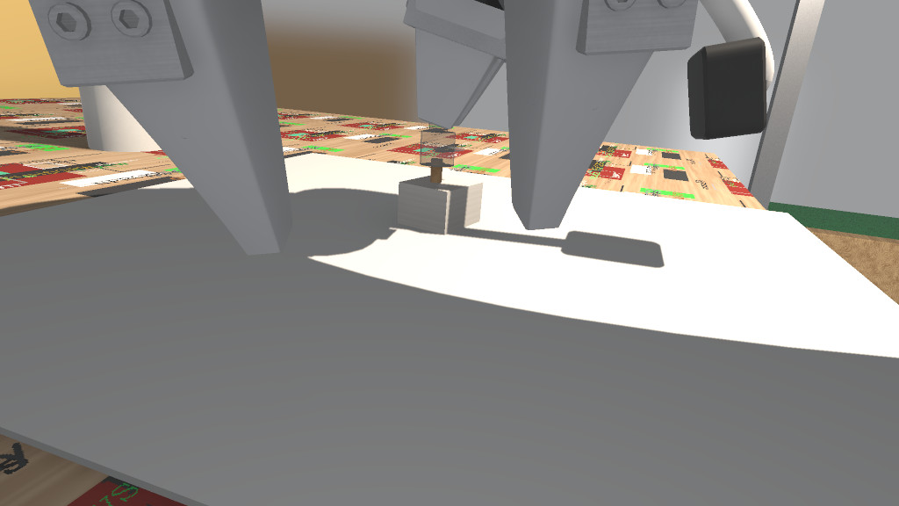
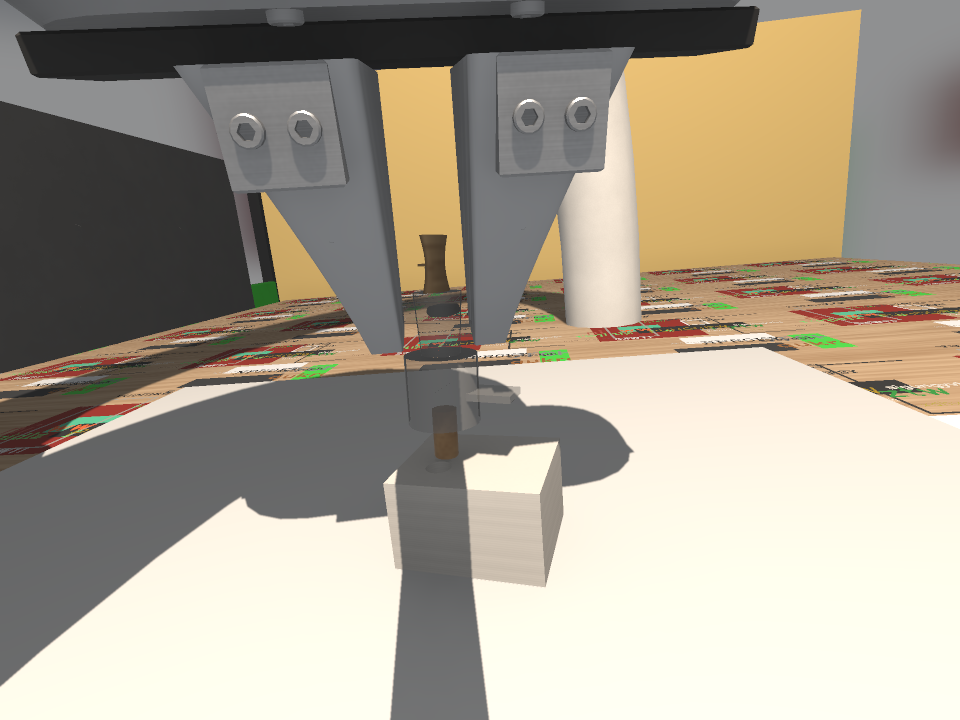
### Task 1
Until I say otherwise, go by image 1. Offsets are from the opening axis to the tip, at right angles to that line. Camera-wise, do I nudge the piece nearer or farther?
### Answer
nearer
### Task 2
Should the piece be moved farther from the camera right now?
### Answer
No
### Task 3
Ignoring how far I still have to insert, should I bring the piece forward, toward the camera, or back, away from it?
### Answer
I should bring it forward.
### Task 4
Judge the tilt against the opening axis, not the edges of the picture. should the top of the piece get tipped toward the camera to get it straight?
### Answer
yes
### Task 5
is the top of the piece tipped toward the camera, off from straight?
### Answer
no
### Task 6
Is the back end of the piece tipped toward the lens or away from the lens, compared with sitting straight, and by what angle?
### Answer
Away from the lens, 2.7°
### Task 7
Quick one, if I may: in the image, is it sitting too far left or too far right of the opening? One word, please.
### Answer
left
